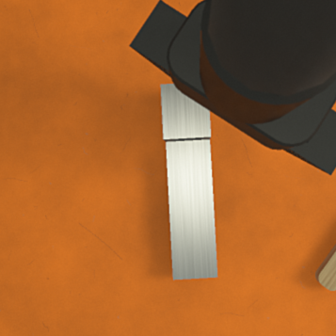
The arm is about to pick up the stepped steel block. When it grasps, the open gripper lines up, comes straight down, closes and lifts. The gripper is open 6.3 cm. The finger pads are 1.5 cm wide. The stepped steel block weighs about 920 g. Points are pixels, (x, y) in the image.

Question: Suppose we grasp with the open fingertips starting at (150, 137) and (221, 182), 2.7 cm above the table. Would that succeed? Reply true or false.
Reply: false
